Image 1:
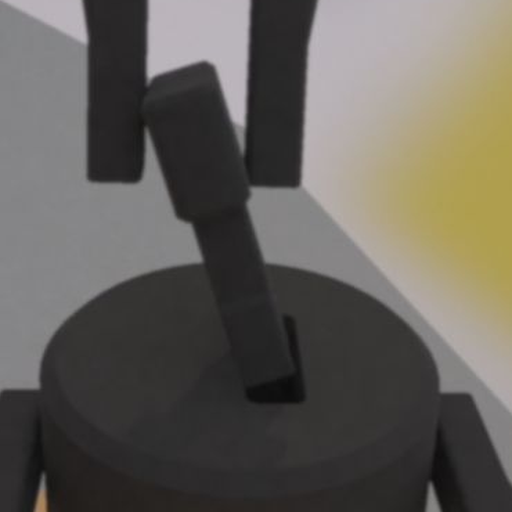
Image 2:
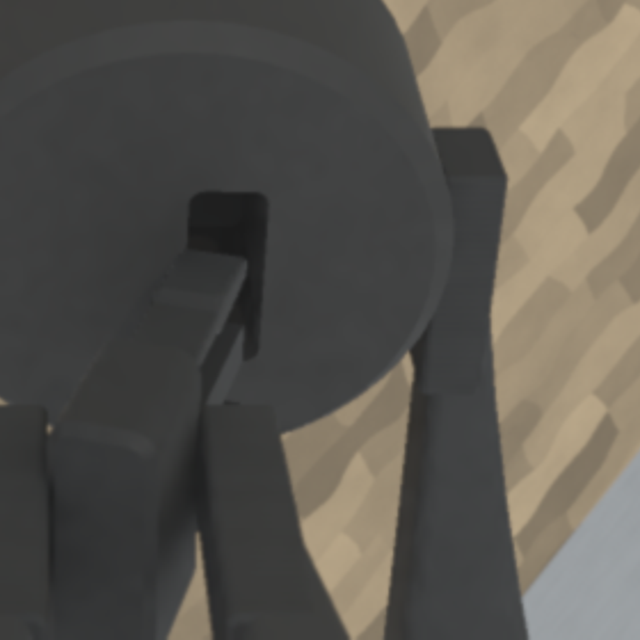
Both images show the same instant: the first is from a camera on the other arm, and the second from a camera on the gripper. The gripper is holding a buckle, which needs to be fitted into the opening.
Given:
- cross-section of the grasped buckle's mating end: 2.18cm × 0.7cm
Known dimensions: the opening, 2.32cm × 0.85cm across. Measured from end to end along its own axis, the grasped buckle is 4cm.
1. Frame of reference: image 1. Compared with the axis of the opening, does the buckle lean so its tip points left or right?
Right

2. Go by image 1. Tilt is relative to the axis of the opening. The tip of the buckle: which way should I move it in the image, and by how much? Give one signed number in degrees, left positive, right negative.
18.7°

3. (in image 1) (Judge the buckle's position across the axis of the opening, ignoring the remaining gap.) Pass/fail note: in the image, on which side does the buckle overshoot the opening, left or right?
Left

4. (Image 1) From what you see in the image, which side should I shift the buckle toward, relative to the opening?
The right

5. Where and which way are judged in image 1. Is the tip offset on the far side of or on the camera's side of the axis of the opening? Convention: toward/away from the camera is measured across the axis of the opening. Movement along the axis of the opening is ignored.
Camera's side

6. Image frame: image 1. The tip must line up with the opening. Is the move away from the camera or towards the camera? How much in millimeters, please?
4.8 mm away

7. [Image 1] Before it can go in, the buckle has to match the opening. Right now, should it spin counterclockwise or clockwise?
clockwise

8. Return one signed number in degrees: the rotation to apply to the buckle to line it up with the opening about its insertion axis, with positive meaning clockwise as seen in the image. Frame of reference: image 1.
2.0

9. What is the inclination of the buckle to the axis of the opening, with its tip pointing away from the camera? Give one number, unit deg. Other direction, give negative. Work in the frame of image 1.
-9.5

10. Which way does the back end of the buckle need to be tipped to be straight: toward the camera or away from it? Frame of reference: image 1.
The back end needs to be tipped toward the camera.
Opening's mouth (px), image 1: (271, 356)
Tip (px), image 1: (264, 352)
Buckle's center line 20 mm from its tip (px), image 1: (223, 221)
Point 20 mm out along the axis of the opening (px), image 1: (277, 233)
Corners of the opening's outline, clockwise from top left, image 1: (240, 313), (294, 314), (307, 404), (245, 403)
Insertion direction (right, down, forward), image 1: [-0.02, 0.92, 0.39]
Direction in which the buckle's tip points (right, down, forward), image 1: [0.29, 0.93, 0.20]
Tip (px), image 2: (211, 335)
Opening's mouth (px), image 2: (224, 278)
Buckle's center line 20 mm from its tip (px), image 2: (161, 435)
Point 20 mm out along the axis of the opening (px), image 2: (238, 410)
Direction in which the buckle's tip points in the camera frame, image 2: [0.32, -0.29, 0.90]
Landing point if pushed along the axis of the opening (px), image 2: (209, 312)
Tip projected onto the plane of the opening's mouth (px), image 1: (263, 374)

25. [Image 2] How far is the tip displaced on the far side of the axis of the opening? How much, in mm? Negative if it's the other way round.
4.5

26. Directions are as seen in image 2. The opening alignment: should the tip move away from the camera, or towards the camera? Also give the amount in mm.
4.5 mm towards
